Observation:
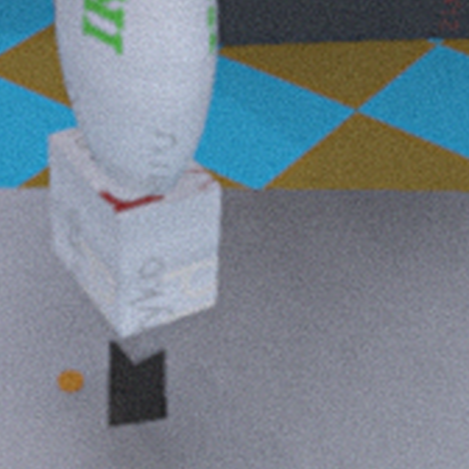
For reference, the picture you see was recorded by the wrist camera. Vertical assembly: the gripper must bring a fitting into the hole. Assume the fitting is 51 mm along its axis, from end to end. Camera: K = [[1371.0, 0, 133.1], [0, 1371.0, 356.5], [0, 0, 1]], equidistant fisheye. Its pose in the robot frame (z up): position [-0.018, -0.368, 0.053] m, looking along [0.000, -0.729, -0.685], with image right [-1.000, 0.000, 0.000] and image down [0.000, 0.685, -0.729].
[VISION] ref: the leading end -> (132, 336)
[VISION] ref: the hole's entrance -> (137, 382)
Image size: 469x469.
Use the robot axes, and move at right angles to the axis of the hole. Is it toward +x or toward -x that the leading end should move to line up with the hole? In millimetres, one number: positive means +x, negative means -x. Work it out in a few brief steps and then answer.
Move to the right ≈ 0.4 mm, along [-1.00, 0.00, 0.00]
Move away from the viewer ≈ -1.7 mm, along [0.00, -1.00, 0.00]
x: 0.4 × -1.0 + -1.7 × 0.0 = -0.4 mm
Answer: -0.4
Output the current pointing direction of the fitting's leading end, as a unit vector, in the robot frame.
[0.00, 0.00, -1.00]
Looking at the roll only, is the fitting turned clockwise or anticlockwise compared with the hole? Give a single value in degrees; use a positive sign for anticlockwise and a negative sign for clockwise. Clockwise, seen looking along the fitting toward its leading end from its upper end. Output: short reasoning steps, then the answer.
Across its leading end, its midline runs from (117, 341) to (147, 331)
Matched to the hole, that would run from (115, 336) to (149, 336)
So it's rolled about 28° anticlockwise
Answer: 28
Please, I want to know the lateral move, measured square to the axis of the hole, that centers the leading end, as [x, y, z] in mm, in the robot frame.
[-0.3, 1.7, 0.0]
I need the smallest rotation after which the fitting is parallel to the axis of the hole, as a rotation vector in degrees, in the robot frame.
[0, 0, 0]
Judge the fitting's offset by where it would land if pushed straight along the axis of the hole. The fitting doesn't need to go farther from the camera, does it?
No, it doesn't.
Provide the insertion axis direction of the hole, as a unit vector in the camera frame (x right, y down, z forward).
[0.00, 0.73, 0.68]
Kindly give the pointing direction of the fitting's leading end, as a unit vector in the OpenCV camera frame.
[0.00, 0.73, 0.68]
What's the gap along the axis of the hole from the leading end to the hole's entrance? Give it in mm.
3.2 mm
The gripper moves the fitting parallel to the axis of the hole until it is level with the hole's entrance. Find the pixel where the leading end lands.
(132, 367)
